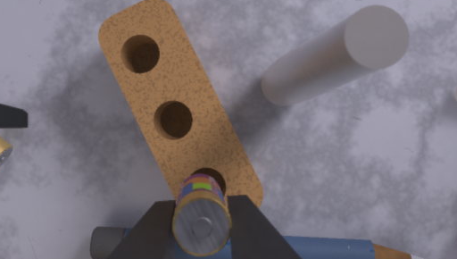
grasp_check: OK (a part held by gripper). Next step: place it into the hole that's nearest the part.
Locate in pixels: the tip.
(199, 195)
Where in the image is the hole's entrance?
(206, 187)
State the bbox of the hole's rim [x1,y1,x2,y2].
[186, 167, 226, 207]
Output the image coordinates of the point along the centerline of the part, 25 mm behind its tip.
(200, 208)
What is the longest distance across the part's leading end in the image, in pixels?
43
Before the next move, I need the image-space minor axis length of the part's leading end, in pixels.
42
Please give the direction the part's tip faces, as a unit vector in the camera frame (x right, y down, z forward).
[-0.03, 0.06, 1.00]
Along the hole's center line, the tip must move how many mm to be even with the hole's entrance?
Unclear when looking along the axis: probably 13 to 35 mm. A look from the side would settle it.
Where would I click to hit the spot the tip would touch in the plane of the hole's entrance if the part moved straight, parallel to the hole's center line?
(202, 184)
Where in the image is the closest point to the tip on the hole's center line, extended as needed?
(203, 198)
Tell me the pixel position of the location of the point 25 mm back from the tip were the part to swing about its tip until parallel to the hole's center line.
(196, 208)
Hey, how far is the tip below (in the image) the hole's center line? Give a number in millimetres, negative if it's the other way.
-1
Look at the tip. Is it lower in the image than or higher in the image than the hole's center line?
higher
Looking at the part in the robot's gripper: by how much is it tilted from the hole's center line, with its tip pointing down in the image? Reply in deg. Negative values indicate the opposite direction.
-0.1
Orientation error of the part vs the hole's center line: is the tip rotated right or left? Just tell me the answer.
left
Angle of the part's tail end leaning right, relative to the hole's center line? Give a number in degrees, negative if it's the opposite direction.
2.8
